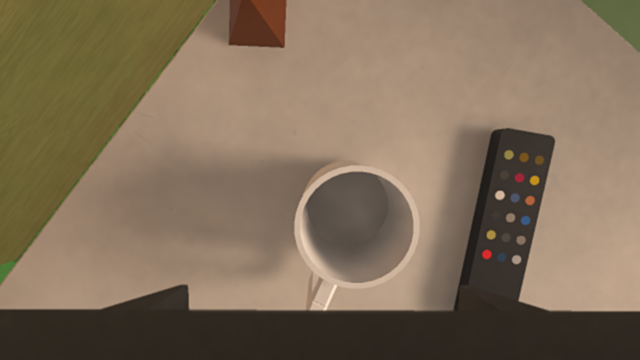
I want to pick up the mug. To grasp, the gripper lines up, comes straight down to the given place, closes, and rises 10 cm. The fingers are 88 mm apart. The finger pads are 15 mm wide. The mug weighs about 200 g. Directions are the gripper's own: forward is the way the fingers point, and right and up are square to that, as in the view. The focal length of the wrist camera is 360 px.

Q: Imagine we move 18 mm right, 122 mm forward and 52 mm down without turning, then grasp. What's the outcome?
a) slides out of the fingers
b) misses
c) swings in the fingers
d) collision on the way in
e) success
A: e

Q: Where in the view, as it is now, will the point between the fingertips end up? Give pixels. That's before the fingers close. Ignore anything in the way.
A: [349, 301]

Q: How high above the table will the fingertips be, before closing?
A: 62 mm
